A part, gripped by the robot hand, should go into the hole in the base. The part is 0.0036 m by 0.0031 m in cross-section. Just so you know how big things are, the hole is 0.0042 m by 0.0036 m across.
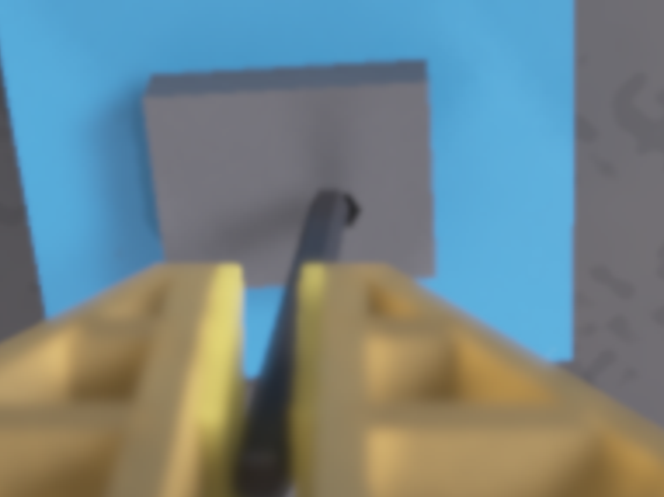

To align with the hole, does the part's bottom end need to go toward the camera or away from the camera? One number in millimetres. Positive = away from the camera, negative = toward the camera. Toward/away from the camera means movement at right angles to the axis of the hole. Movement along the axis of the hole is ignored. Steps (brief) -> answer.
Tip at [329, 204], hole at [339, 210]
Gap along the axis ≈ 2.3 mm
Pushed straight in, it lands at [329, 194]
Its miss has a component of 16.5 px toward the camera
Scale that way ≈ 9.48 px/mm
Offset = 16.5 / 9.48 = 1.7 mm
So: 1.7
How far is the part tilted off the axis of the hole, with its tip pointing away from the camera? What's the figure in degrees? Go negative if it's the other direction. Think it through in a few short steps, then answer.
If it were straight, the part would be seen about 26° from end-on
It's seen about 13° from end-on
Its back end leans 26 - 13 = 13° toward the camera, so its tip points away from the camera
So: 13
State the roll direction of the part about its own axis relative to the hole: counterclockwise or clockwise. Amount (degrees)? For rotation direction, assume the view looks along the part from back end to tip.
Clockwise, 3°
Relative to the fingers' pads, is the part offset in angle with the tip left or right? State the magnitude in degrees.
Right, 2°
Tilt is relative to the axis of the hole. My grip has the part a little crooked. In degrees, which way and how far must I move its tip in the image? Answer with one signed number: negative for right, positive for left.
3°
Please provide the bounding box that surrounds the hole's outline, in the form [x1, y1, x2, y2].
[319, 193, 360, 228]
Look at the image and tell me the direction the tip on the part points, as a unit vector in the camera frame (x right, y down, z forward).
[0.04, -0.27, 0.96]
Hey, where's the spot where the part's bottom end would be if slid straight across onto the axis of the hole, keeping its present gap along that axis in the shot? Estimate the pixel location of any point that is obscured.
[339, 221]
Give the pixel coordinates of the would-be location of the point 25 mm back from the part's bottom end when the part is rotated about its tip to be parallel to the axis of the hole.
[325, 342]
